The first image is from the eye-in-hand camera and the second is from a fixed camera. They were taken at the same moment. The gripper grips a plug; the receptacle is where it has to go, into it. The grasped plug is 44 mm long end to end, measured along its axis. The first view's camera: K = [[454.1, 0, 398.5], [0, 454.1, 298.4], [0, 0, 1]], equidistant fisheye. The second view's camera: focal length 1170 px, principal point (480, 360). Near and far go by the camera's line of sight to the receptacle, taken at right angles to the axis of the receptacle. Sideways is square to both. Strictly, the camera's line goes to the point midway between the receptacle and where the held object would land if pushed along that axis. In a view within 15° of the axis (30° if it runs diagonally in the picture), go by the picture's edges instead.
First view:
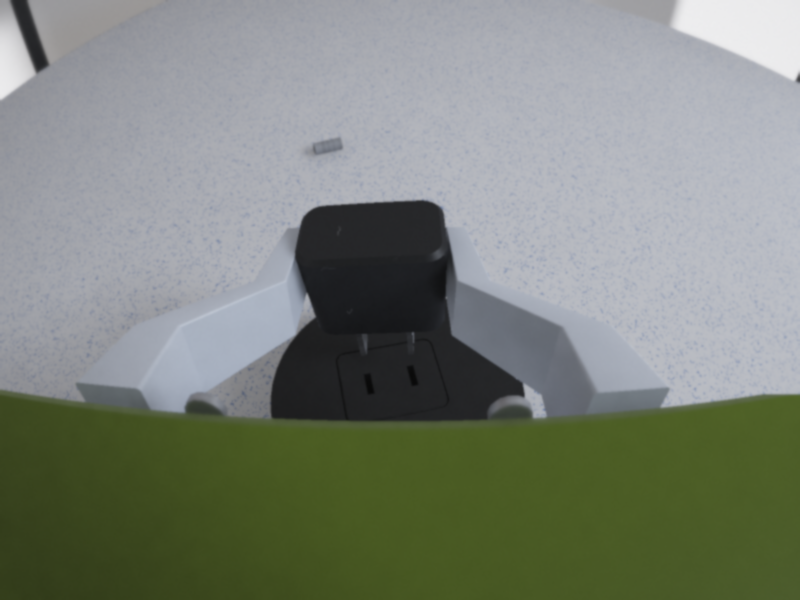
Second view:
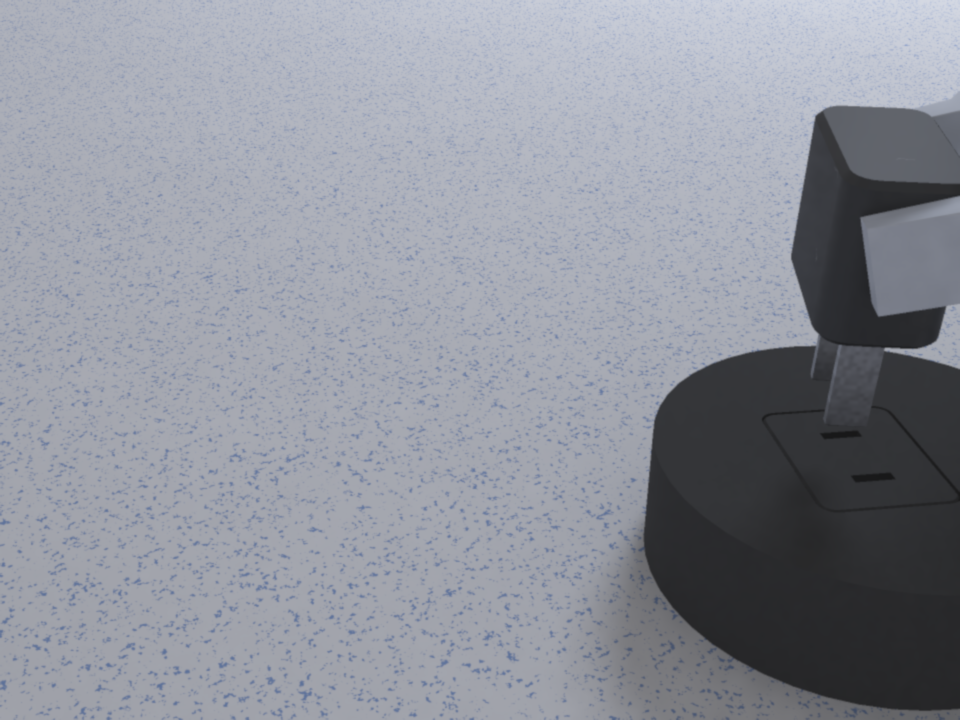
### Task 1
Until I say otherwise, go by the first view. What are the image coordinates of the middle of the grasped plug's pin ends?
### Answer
(387, 345)
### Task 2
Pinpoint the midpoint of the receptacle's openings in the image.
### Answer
(390, 379)
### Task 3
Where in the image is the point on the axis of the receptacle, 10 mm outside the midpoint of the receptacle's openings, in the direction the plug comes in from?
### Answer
(390, 362)
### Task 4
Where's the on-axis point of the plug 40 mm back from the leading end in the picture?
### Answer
(372, 241)
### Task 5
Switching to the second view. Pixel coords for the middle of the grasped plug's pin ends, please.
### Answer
(837, 401)
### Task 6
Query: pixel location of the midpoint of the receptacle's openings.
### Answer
(856, 455)
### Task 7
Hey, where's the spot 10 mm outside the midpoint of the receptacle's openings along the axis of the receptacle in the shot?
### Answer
(866, 403)
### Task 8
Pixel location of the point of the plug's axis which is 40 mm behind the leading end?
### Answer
(887, 167)
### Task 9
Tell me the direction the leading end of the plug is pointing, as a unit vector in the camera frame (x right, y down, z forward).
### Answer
[-0.01, 0.84, 0.54]
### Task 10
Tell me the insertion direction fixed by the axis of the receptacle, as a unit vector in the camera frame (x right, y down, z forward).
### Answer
[-0.01, 0.88, 0.48]
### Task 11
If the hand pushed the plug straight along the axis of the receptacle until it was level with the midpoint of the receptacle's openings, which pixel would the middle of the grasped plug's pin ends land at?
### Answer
(827, 456)
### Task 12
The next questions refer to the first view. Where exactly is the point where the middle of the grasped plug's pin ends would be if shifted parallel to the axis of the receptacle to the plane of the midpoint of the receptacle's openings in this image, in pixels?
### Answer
(388, 365)
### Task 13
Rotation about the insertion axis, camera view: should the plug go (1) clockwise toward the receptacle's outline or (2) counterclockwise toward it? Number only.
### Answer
2
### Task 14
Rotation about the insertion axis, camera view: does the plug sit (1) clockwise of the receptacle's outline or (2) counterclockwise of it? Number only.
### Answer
1
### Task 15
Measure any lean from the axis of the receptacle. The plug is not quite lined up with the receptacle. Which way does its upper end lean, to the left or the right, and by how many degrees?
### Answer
To the left, 4°
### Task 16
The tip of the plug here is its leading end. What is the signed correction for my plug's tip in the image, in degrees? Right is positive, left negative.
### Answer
-4°
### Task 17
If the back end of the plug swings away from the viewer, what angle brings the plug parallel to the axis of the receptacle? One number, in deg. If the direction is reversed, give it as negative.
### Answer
1
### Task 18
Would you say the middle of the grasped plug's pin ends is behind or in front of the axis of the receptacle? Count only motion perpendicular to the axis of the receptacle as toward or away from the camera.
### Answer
Behind
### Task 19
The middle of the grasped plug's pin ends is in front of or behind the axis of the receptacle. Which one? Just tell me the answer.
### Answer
Behind
